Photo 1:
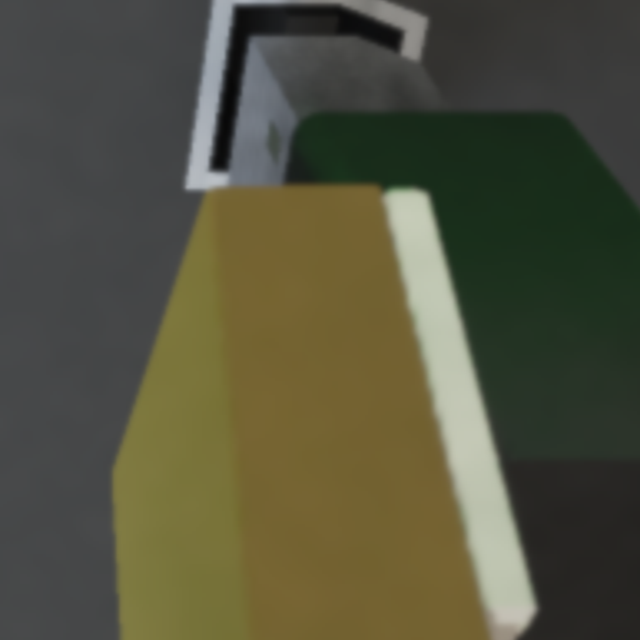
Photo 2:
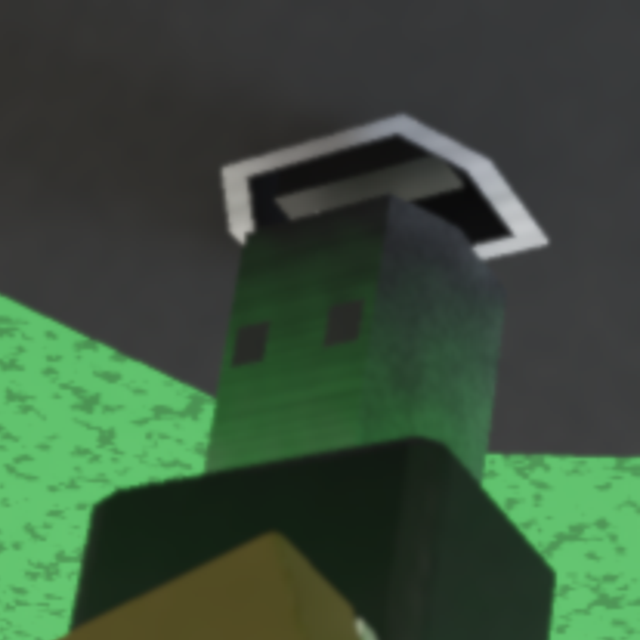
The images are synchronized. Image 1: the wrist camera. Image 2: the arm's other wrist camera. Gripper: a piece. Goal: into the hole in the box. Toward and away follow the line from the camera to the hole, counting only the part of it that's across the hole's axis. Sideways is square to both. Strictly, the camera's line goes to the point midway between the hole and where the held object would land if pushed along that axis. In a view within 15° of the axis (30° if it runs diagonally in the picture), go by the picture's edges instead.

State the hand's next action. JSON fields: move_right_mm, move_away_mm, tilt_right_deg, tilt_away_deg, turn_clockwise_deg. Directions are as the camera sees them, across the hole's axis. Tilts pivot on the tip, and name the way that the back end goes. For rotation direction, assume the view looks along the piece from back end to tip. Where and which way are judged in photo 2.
{"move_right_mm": -0.1, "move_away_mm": 0.1, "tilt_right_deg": 0, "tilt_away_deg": 0, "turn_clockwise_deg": 0}
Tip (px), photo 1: (320, 117)
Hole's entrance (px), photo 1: (306, 89)
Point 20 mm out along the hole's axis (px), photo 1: (444, 330)
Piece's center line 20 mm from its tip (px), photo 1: (465, 370)
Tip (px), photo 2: (360, 260)
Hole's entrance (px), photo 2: (364, 209)
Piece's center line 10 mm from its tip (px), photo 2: (326, 481)
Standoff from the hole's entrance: 0.0025 m
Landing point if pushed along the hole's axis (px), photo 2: (368, 208)
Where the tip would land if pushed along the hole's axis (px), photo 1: (306, 92)
